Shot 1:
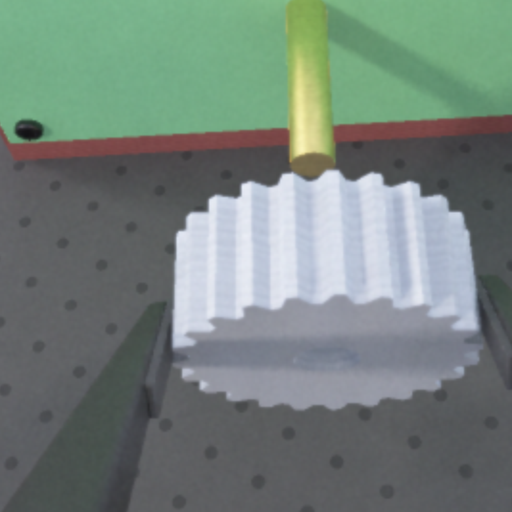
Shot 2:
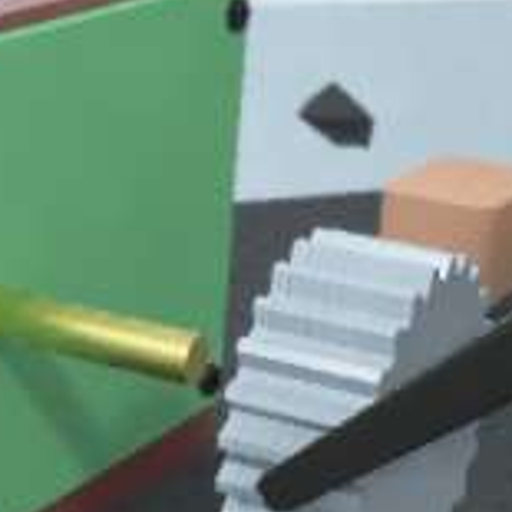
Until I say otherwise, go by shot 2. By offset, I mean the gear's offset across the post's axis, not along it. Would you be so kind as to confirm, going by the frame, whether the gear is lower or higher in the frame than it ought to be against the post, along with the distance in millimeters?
Lower, 1 mm

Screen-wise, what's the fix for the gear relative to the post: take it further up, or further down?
Take it further up on the screen.

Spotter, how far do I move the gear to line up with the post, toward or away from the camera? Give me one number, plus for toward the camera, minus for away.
+1 mm
